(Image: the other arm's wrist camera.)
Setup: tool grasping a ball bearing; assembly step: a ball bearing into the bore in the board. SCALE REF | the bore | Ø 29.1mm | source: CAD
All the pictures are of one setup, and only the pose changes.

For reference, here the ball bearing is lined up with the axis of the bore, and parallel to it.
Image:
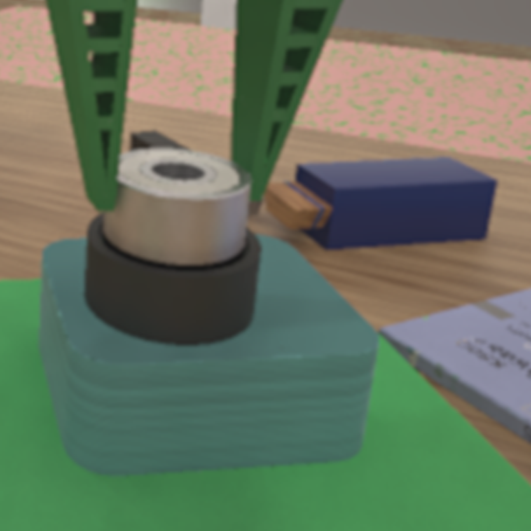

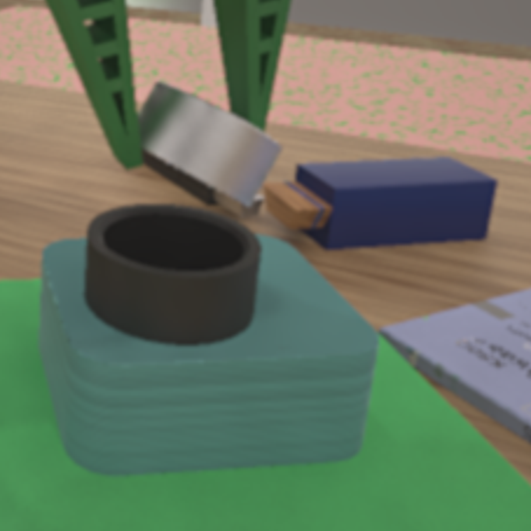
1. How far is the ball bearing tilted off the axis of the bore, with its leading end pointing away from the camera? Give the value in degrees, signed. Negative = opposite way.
-20

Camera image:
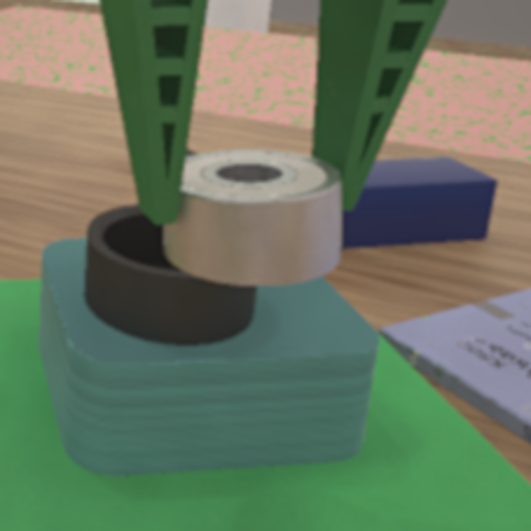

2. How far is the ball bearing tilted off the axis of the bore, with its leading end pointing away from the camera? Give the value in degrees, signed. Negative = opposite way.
-2

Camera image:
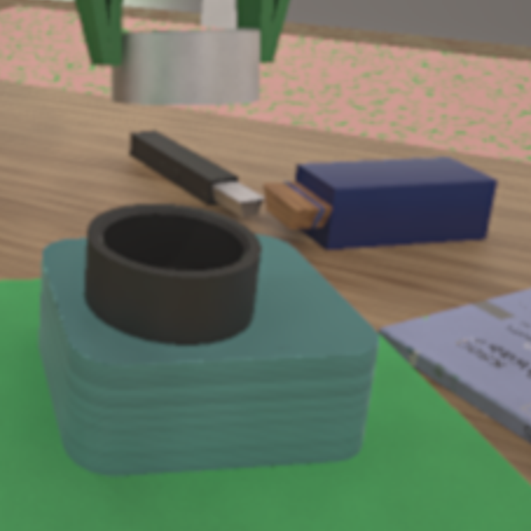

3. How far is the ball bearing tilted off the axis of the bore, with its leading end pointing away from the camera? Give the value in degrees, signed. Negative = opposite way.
-11

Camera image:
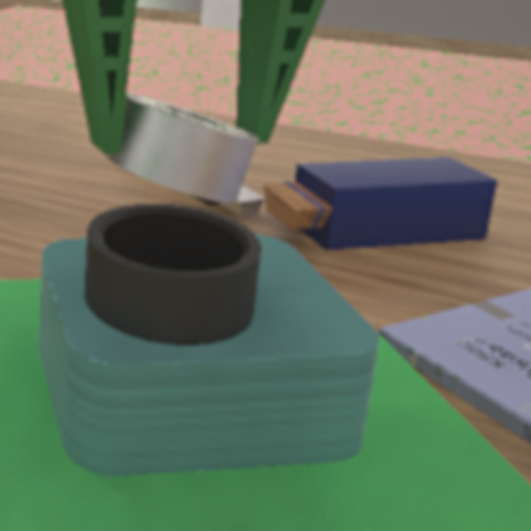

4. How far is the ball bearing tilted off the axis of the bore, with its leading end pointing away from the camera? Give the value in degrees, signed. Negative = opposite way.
-11

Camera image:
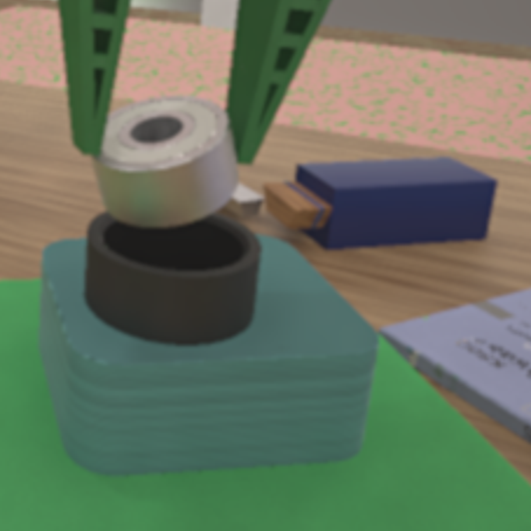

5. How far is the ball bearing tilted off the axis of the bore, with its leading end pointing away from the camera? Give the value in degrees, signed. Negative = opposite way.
14

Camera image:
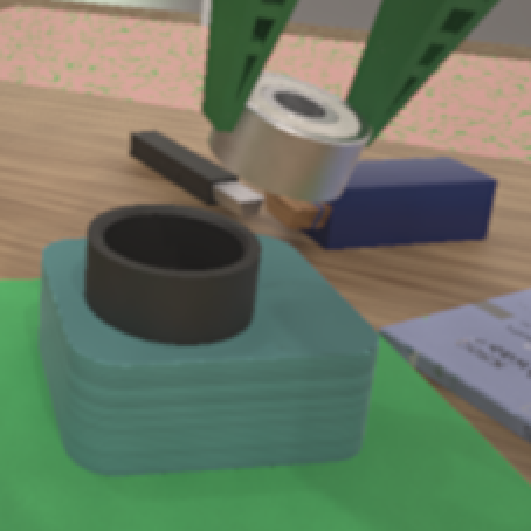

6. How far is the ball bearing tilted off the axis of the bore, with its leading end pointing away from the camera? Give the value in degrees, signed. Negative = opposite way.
8

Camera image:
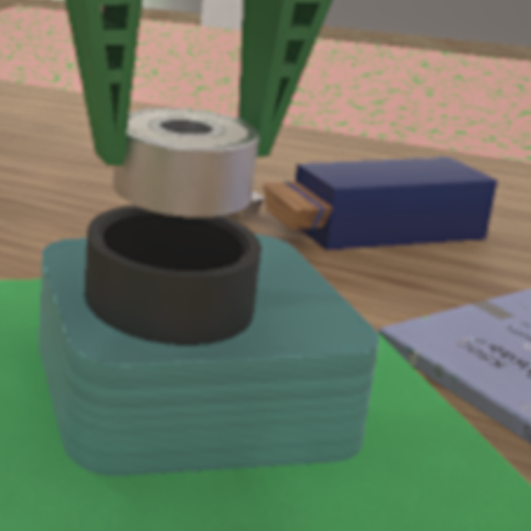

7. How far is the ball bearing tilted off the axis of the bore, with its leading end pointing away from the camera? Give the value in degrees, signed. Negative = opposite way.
0
